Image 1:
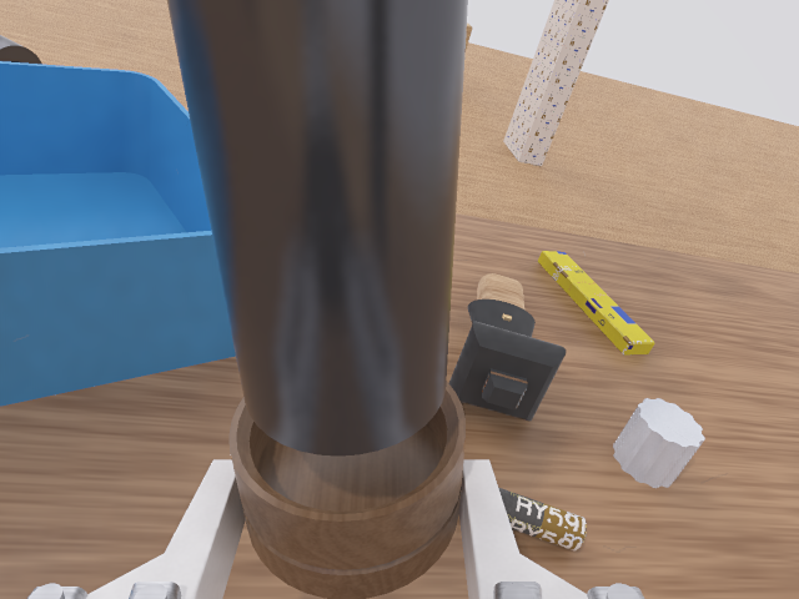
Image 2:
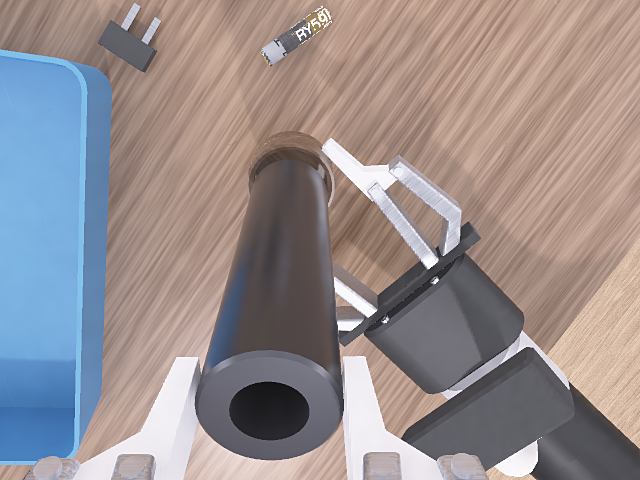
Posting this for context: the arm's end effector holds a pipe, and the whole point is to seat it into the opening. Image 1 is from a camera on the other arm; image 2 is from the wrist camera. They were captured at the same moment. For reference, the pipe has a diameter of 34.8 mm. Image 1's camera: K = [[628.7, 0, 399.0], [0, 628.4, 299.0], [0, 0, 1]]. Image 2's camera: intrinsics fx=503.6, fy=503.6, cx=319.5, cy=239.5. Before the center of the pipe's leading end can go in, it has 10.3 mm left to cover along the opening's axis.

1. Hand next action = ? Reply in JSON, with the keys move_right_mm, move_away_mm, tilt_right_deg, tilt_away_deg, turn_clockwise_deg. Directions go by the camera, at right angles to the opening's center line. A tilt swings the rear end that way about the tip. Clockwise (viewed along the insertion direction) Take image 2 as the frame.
{"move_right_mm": 0.0, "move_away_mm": 0.0, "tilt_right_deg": 0, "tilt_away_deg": 0, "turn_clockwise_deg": 0}
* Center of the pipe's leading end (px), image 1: (346, 378)
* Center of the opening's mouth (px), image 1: (348, 420)
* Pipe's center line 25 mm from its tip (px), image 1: (337, 254)
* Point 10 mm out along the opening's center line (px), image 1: (346, 379)
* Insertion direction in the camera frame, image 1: [0.00, 0.82, 0.57]
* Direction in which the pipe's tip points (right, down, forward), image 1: [0.00, 0.82, 0.57]
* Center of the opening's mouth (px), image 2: (290, 187)
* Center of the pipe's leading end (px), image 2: (289, 195)
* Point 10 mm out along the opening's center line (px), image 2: (289, 195)
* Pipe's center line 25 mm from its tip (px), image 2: (287, 218)
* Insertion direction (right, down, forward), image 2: [-0.02, -0.46, 0.89]
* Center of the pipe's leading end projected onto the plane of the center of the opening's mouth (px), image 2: (290, 187)
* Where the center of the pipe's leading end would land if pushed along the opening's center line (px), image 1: (348, 420)
